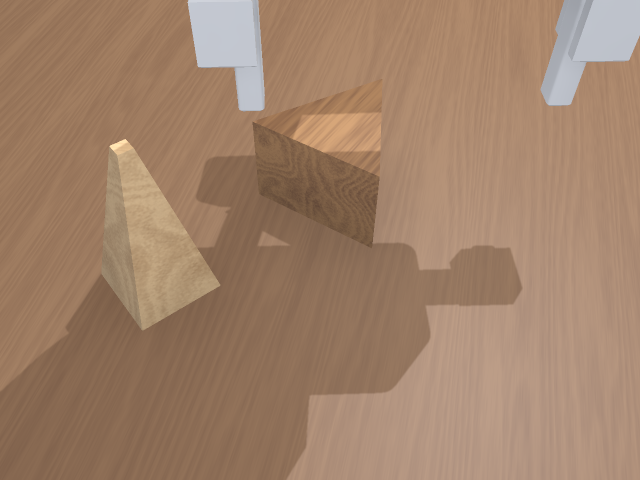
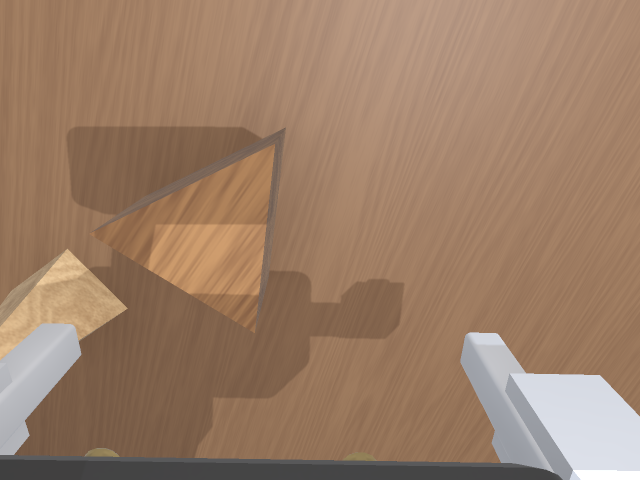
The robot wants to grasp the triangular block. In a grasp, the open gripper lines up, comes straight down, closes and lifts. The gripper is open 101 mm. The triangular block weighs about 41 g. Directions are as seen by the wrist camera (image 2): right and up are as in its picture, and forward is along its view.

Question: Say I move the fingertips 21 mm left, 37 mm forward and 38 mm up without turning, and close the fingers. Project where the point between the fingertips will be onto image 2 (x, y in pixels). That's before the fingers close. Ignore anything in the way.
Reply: (226, 210)

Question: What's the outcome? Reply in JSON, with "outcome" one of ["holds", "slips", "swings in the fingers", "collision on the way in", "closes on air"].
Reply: {"outcome": "holds"}

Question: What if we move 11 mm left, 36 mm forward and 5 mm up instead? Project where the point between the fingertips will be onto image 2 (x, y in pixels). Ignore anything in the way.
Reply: (254, 301)

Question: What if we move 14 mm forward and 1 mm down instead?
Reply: (278, 332)

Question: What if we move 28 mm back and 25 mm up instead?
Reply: (255, 253)

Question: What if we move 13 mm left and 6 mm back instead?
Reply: (219, 348)

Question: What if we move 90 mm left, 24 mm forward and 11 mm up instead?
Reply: (6, 290)

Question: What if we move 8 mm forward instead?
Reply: (275, 335)

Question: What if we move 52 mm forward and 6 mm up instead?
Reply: (288, 292)
